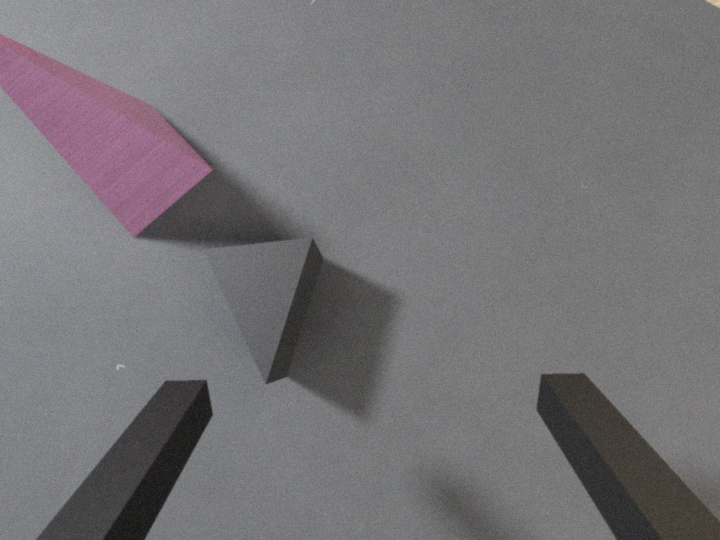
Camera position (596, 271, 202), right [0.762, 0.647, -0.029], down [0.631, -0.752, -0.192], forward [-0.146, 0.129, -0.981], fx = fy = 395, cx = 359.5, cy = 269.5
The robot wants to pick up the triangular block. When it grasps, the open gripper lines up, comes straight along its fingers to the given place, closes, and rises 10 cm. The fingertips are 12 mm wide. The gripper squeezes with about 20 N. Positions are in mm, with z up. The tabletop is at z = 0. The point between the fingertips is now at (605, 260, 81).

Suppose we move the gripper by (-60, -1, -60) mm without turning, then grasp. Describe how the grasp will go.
It's held firmly, and lifts cleanly.

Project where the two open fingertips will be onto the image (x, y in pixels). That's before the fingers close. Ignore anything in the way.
(170, 296) and (375, 291)

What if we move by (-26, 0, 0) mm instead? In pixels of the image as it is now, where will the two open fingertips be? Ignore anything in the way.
(150, 340) and (467, 334)

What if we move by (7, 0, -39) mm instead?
(262, 396) and (510, 392)

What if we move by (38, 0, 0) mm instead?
(304, 488) and (652, 484)

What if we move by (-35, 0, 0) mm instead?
(130, 321) and (443, 314)
